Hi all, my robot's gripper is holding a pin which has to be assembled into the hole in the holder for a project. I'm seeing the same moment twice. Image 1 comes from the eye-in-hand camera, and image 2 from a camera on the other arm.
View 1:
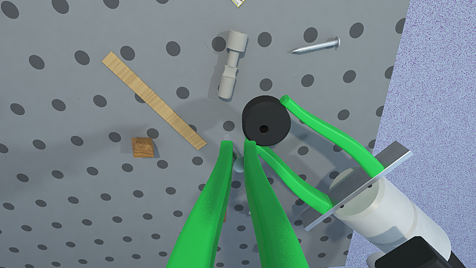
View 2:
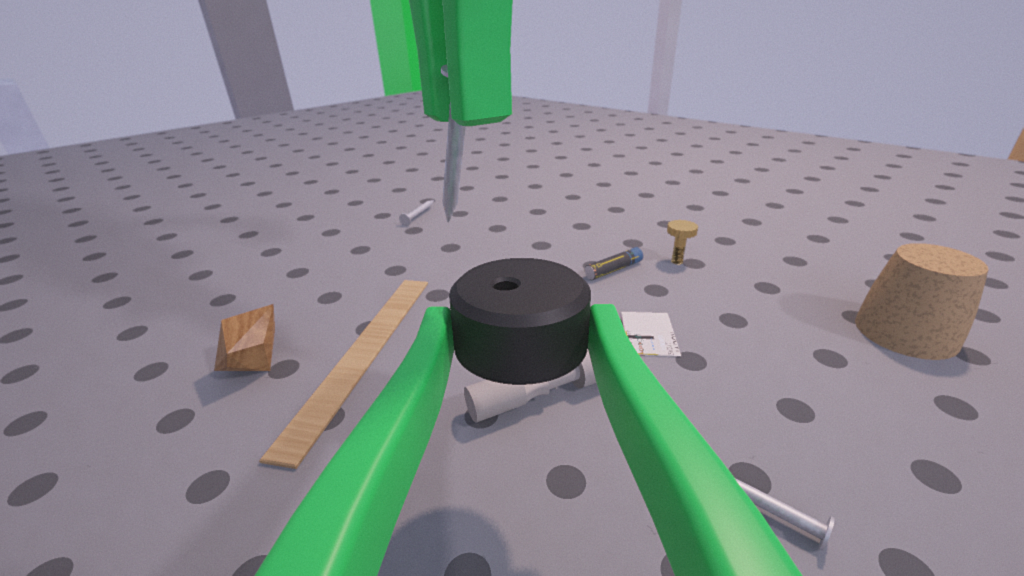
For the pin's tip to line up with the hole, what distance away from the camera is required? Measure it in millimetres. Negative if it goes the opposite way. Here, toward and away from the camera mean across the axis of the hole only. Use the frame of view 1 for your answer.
4
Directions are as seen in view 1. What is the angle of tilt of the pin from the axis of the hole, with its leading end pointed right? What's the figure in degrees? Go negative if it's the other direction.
-16.1
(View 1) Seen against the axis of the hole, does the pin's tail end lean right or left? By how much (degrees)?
16.1 deg right
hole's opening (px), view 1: [263, 129]
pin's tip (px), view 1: [224, 132]
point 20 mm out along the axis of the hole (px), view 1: [266, 141]
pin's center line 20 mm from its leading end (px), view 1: [230, 144]
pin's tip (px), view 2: [448, 221]
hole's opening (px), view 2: [505, 283]
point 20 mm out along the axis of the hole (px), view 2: [503, 217]
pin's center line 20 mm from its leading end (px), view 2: [453, 165]
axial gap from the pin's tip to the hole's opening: 10 mm
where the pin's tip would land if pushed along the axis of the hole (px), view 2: [450, 249]
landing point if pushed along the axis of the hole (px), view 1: [225, 127]
